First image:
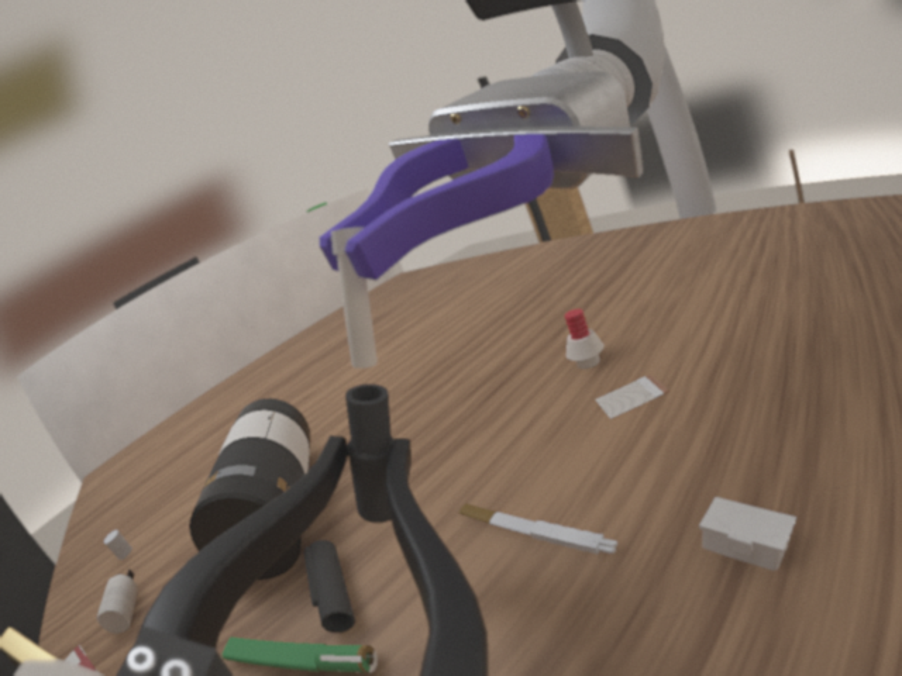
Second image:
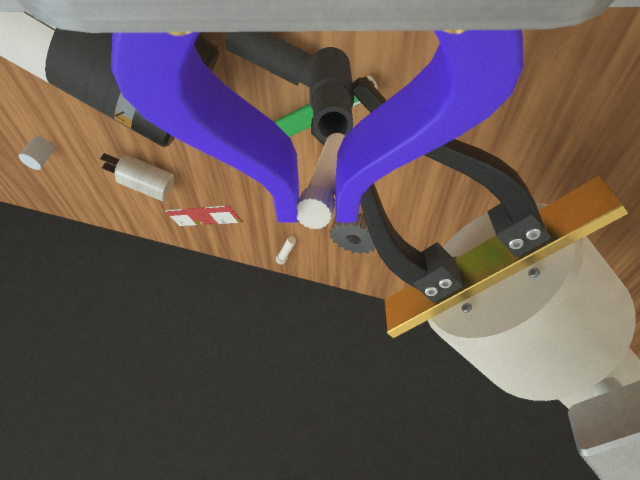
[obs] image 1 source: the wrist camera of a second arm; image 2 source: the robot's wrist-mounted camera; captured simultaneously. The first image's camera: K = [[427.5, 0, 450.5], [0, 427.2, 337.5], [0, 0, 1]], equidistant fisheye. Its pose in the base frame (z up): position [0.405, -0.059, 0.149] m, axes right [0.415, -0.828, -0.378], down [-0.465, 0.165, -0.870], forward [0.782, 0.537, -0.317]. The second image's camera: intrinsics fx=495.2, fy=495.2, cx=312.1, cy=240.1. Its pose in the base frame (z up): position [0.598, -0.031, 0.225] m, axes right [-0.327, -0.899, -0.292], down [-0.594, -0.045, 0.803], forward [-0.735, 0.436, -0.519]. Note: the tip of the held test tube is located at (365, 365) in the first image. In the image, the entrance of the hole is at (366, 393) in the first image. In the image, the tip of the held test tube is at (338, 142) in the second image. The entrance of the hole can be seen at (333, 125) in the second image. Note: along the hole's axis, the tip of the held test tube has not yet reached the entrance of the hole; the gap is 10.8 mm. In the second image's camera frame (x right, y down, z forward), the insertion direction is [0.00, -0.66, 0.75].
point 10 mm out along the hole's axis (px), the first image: (364, 365)
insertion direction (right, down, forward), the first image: [-0.01, 0.93, 0.36]
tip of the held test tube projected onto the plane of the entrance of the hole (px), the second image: (337, 127)
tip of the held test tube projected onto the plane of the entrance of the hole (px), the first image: (367, 395)
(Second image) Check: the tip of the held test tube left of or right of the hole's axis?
right
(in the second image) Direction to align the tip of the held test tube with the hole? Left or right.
left
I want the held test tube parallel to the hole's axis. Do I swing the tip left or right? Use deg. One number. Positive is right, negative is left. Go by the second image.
-11
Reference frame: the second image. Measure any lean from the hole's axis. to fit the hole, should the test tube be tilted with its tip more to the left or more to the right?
left
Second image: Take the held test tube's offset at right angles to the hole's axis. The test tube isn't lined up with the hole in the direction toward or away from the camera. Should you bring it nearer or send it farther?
Nearer
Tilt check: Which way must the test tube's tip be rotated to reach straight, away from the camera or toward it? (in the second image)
The tip must be rotated 4° toward the camera.
